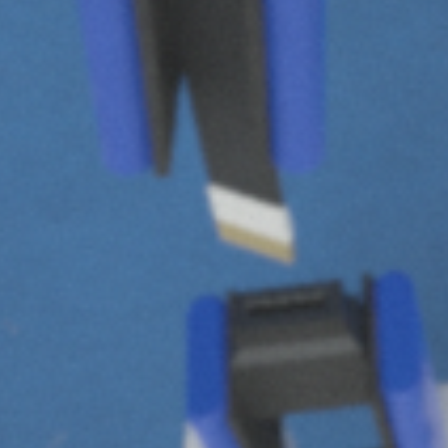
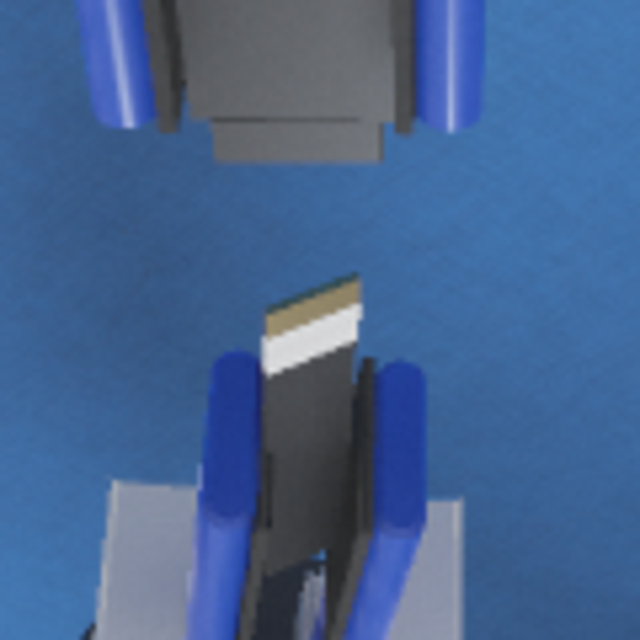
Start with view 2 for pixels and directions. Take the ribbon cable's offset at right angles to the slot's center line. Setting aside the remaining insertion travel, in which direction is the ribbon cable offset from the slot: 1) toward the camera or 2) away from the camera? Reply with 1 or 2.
1
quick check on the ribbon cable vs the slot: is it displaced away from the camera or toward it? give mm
toward the camera, 3 mm
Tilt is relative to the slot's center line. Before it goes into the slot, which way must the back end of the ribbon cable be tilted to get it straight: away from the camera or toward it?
The back end must be tilted 5° toward the camera.
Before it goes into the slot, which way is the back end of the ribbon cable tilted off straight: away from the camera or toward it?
The back end is tilted 5° away from the camera.
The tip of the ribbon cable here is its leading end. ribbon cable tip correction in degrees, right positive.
-3
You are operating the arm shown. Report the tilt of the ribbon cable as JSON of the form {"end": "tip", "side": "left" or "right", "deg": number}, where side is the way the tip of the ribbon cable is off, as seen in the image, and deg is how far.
{"end": "tip", "side": "right", "deg": 3}
